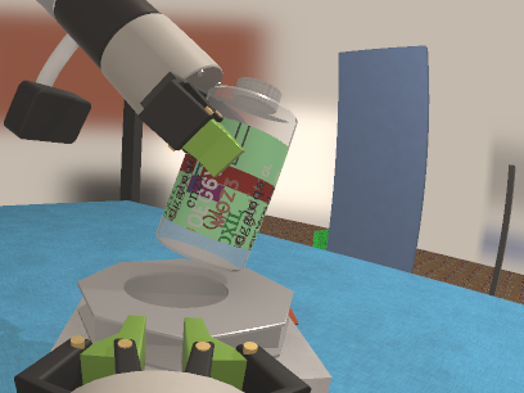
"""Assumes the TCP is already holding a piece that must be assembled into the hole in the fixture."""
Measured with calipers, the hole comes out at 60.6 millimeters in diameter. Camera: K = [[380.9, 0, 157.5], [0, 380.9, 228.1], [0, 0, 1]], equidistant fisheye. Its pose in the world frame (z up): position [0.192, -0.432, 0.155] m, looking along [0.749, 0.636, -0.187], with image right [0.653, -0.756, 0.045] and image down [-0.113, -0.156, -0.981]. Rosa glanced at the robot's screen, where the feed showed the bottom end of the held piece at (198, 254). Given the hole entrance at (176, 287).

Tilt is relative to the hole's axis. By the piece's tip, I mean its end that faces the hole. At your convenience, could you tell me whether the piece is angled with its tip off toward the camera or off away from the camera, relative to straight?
Toward
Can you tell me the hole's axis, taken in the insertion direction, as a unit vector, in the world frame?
[0.00, 0.00, -1.00]
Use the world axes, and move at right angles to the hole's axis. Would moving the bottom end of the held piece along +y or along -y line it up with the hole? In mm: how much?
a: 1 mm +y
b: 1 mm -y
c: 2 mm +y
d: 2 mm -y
d
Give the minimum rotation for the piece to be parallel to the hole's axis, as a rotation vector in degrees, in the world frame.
[-11, -14, 0]
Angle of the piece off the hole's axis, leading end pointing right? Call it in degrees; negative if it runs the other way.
-17
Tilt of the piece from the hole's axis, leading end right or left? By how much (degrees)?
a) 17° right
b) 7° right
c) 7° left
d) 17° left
d
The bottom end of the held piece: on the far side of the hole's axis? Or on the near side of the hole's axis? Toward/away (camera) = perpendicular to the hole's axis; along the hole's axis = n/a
Far side
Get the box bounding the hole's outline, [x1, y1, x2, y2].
[123, 271, 228, 307]
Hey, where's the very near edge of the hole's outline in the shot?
(173, 307)
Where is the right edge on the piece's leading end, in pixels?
(239, 269)
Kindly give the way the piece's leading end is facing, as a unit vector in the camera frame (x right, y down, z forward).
[-0.34, 0.93, 0.13]
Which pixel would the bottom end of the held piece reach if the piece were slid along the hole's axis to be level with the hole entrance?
(196, 278)
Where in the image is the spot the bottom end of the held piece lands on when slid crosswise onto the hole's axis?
(177, 261)
